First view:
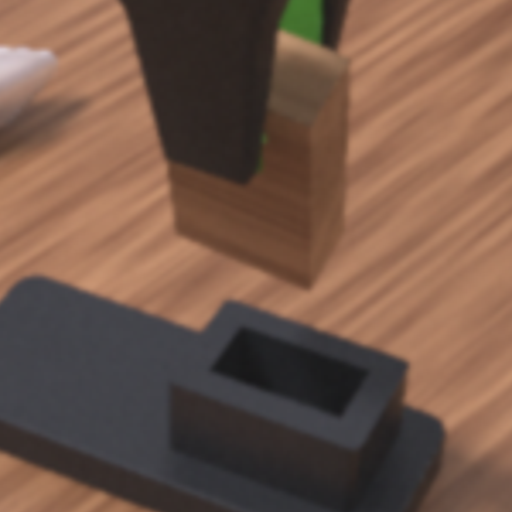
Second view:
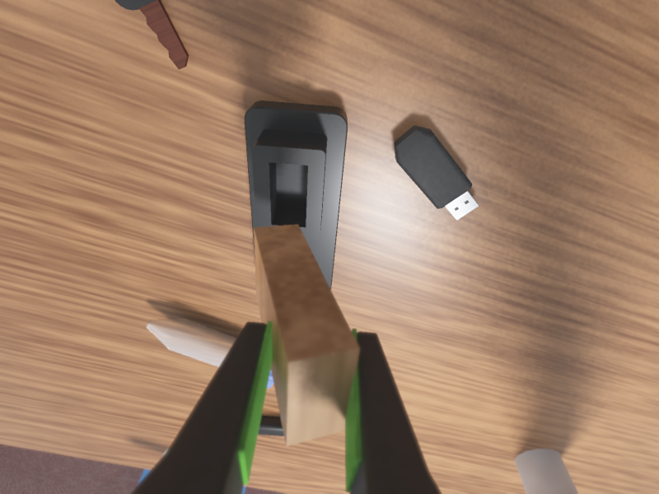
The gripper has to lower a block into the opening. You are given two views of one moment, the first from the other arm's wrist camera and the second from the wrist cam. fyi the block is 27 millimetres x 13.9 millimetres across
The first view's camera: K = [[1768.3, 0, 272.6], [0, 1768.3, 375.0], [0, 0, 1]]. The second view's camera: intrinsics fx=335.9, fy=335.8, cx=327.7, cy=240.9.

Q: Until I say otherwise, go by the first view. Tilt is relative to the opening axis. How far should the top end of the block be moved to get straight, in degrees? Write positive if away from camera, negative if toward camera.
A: +19.8°
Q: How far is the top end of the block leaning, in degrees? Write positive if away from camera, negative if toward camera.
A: -19.8°
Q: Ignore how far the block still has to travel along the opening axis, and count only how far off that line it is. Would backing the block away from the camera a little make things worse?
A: Yes
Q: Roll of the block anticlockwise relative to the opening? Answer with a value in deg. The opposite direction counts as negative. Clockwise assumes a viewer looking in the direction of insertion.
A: -1.2
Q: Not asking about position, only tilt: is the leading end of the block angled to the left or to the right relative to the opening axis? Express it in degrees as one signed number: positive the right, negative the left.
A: 2.5
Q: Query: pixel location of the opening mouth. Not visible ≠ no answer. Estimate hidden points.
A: (289, 370)
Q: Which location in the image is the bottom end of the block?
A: (259, 233)
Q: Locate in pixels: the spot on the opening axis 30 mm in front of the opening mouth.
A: (297, 251)
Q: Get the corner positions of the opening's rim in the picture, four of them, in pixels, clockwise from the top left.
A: (241, 325), (370, 370), (340, 419), (208, 371)
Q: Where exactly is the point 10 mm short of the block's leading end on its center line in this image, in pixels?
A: (258, 204)
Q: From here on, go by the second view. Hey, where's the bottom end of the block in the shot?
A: (276, 261)
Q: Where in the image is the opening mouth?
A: (288, 196)
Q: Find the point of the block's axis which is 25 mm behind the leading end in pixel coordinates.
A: (292, 312)
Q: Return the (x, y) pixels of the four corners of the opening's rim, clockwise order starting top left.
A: (269, 162), (308, 165), (305, 227), (271, 224)
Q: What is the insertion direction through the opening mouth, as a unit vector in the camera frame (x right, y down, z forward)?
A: [0.04, -0.58, 0.81]
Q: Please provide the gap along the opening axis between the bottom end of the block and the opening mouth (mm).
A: 31.2 mm
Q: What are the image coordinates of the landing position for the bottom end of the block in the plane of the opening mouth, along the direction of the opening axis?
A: (288, 213)
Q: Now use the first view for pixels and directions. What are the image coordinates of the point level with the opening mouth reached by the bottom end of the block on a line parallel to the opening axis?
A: (254, 358)
